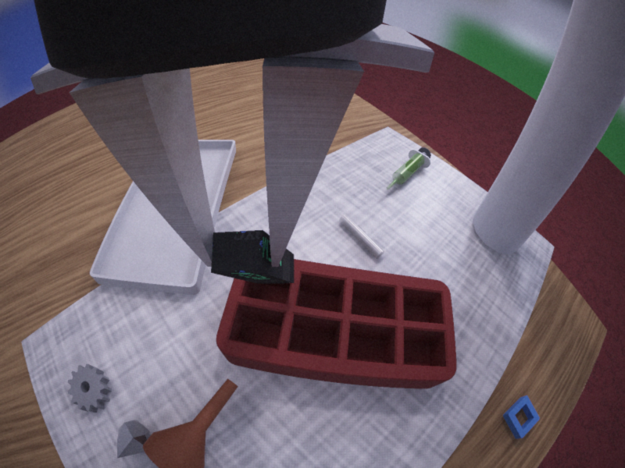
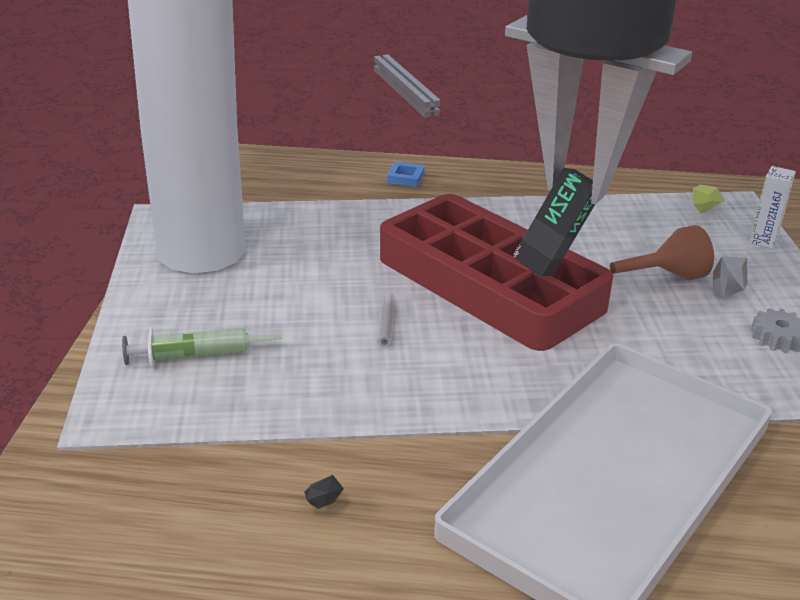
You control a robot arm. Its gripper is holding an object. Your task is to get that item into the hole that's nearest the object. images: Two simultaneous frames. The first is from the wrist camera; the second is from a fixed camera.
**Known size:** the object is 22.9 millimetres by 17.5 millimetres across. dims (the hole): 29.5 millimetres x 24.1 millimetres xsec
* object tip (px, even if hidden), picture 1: (276, 269)
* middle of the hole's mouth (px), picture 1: (267, 282)
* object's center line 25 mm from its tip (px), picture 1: (263, 263)
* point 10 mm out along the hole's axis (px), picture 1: (266, 275)
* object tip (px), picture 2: (532, 266)
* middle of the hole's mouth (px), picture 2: (540, 289)
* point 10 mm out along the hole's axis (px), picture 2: (541, 275)
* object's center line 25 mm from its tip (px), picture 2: (552, 232)
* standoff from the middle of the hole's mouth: 14.9 mm
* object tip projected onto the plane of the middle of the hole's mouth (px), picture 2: (530, 287)
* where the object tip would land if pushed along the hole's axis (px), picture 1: (276, 281)
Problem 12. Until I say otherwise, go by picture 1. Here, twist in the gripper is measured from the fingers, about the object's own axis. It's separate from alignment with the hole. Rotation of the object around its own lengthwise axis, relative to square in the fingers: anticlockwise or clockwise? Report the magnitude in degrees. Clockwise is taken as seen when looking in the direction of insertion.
1 deg clockwise
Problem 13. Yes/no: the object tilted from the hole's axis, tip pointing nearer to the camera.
no
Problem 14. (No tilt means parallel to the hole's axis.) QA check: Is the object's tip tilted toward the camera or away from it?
The tip is tilted 24° away from the camera.
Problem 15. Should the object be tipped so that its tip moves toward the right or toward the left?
Its tip should move toward the left.
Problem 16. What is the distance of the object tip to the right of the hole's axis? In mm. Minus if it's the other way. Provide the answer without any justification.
6.3
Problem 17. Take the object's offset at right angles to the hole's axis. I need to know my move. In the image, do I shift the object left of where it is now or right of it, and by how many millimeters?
Left of it, 6.3 mm
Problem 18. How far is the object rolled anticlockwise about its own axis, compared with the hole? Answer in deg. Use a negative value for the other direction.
8
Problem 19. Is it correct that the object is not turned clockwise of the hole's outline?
Yes
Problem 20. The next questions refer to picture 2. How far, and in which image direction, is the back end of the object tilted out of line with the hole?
23° to the right
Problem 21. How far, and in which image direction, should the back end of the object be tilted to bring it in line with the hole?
23° to the left
